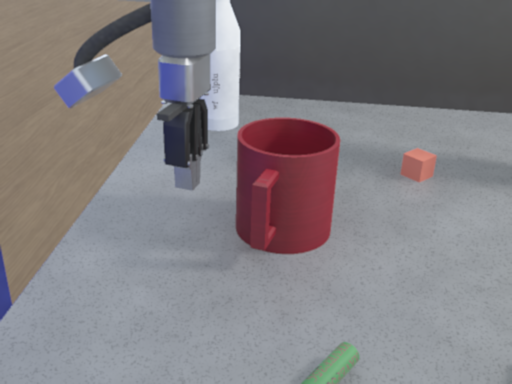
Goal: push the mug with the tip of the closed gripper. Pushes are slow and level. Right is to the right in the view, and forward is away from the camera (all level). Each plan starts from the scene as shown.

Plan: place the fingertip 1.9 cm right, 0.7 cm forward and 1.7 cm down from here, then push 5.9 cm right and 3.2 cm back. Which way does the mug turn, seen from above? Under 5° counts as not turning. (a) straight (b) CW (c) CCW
a

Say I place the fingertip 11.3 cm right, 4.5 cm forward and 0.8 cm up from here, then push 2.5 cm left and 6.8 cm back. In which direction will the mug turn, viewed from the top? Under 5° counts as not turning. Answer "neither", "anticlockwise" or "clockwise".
neither

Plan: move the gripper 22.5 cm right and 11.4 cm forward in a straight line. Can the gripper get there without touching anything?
No
